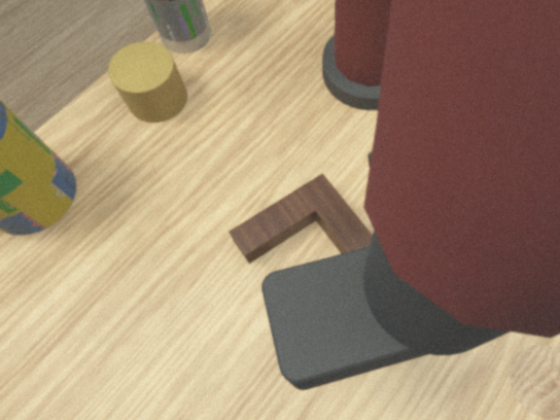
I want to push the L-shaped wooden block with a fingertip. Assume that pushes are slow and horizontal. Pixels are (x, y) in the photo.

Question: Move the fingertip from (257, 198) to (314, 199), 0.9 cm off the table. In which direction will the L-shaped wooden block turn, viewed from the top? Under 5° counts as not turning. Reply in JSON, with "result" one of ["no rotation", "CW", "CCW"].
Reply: {"result": "CW"}
